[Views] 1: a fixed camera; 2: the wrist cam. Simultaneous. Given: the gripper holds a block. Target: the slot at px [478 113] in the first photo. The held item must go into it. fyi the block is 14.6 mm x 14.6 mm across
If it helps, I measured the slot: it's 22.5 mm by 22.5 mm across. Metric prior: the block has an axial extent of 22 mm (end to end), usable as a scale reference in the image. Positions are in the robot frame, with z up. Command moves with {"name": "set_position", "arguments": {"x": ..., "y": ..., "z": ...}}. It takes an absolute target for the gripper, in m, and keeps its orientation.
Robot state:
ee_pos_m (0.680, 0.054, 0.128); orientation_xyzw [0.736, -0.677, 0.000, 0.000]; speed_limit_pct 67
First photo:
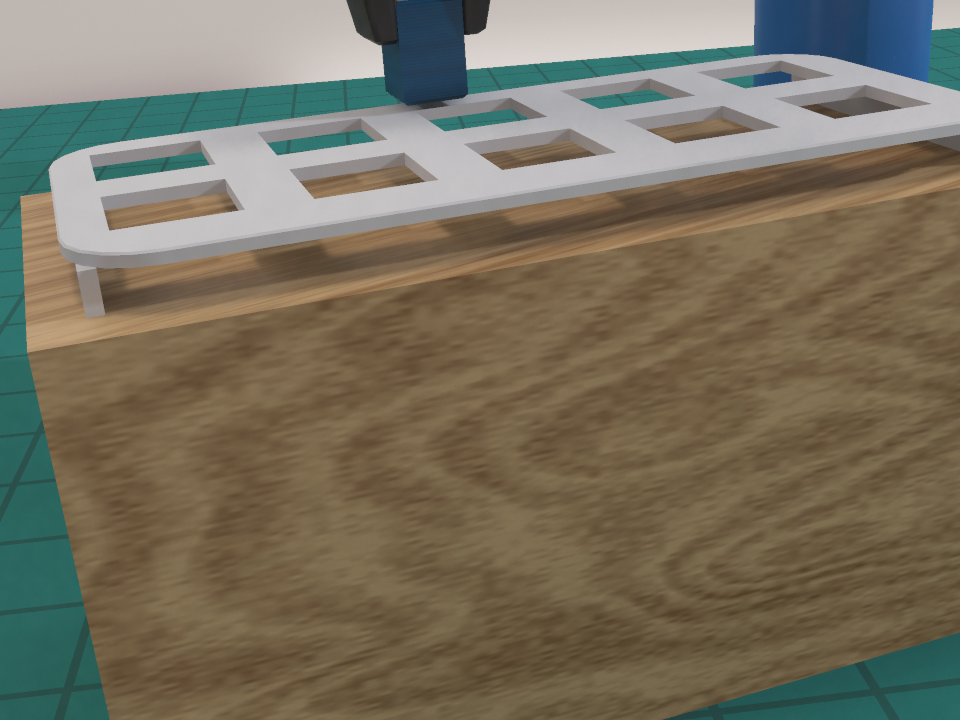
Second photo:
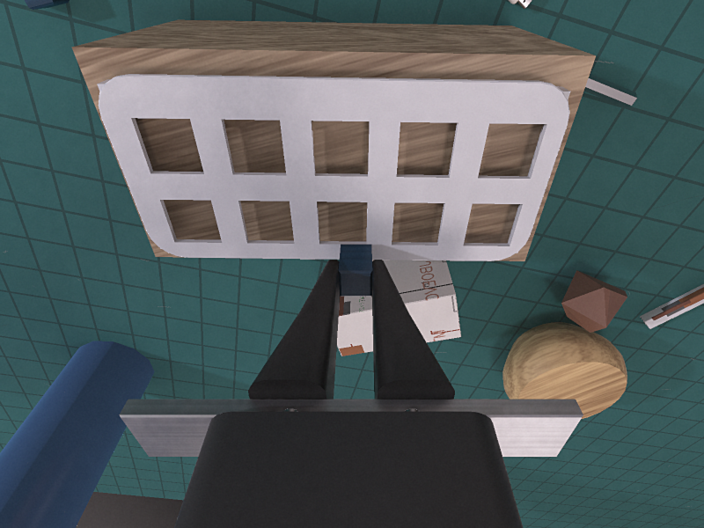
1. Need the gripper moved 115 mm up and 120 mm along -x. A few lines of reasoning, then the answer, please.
Now at (0.680, 0.054, 0.128)
Move by (-0.120, 0.000, 0.115)
x: 0.680 - 0.120 = 0.560
y: 0.054 + 0.000 = 0.054
z: 0.128 + 0.115 = 0.243
Answer: {"name": "set_position", "arguments": {"x": 0.560, "y": 0.054, "z": 0.243}}
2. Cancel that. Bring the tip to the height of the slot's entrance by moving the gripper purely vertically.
{"name": "set_position", "arguments": {"x": 0.680, "y": 0.054, "z": 0.127}}
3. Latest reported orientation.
[0.736, -0.677, 0.000, 0.000]
